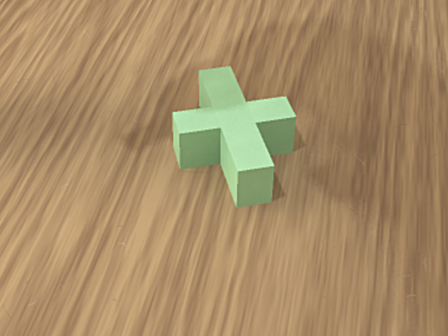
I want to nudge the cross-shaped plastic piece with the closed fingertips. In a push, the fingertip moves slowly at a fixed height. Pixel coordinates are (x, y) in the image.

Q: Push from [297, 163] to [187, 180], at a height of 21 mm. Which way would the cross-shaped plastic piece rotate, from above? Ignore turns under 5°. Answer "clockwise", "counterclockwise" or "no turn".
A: clockwise

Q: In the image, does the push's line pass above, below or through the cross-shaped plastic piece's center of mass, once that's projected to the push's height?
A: Below it

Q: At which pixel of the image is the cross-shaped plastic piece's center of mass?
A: [233, 132]

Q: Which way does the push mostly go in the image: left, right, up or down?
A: left
